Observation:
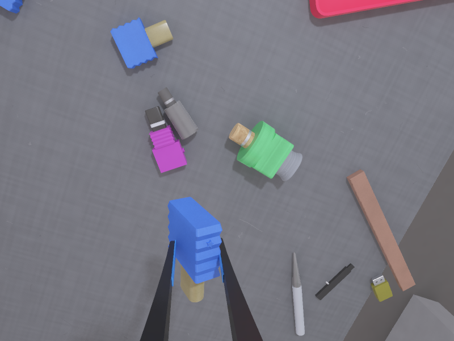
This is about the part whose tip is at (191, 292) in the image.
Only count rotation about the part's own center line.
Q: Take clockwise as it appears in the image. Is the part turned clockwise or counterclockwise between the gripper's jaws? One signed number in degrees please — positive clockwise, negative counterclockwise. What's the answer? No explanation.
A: -25
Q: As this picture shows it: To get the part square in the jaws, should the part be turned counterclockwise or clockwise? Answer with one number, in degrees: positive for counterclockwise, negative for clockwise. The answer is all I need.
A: -25
